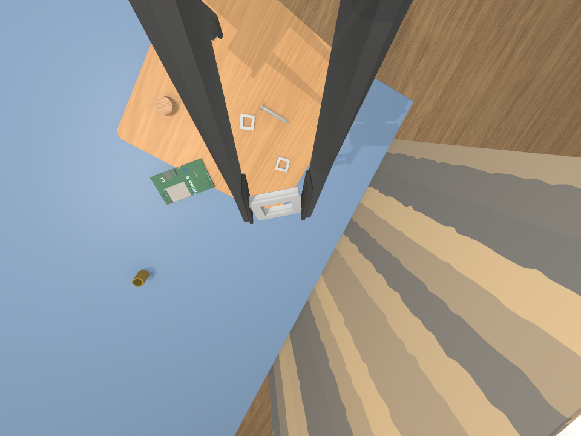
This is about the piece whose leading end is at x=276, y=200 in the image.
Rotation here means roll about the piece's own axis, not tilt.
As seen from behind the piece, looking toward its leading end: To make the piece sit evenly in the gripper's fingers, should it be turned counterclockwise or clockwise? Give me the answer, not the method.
Clockwise
